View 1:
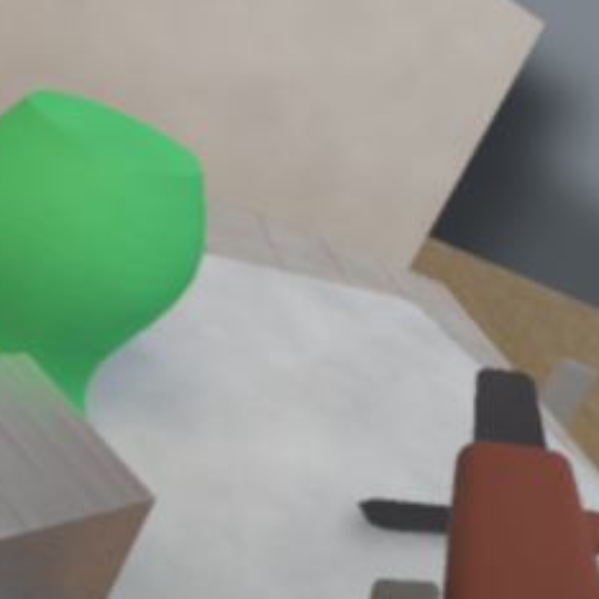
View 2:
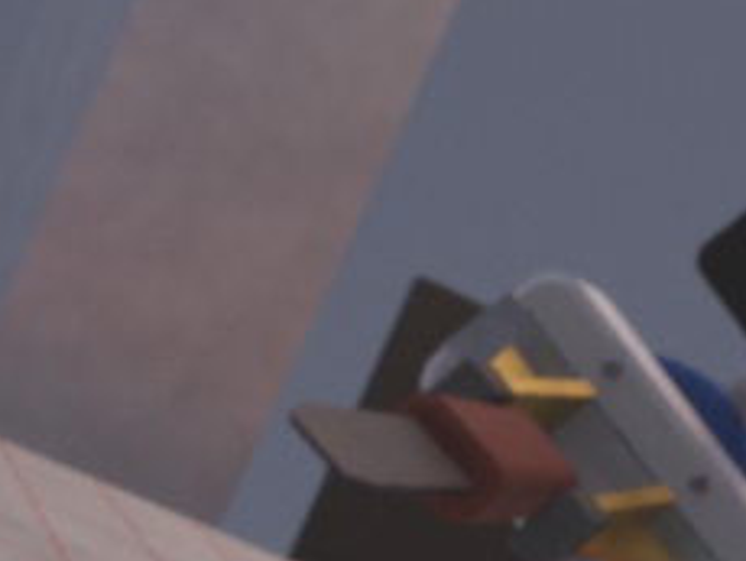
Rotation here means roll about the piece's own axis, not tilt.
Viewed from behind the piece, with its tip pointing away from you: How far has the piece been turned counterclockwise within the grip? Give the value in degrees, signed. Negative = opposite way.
-5
